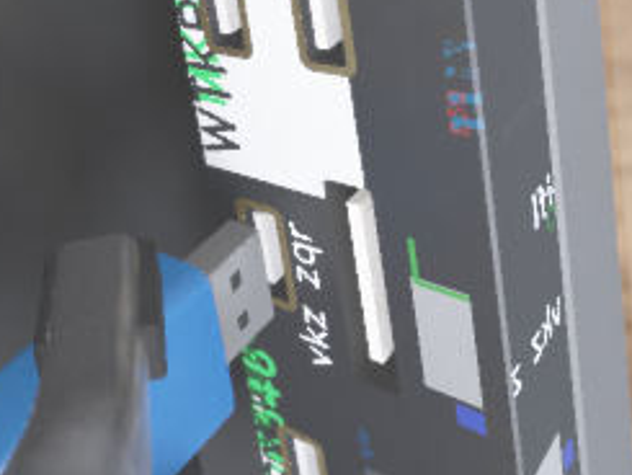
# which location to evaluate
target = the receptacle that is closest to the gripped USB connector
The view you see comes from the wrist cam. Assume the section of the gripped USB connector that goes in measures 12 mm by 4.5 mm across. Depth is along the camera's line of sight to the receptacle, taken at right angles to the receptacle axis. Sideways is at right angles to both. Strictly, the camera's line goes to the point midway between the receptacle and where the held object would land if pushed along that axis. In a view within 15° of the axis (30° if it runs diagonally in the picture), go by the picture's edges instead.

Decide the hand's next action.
It's lined up and straight, so slide it straight in.

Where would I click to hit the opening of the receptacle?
[266, 254]

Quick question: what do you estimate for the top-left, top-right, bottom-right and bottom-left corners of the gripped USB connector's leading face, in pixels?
[229, 217], [260, 228], [275, 315], [245, 303]

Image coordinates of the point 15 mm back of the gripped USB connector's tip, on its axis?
[172, 344]

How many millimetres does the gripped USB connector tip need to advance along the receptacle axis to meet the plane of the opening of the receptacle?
2.7 mm

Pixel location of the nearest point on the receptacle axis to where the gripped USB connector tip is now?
[253, 266]

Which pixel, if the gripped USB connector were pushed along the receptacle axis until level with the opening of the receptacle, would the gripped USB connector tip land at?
[265, 254]
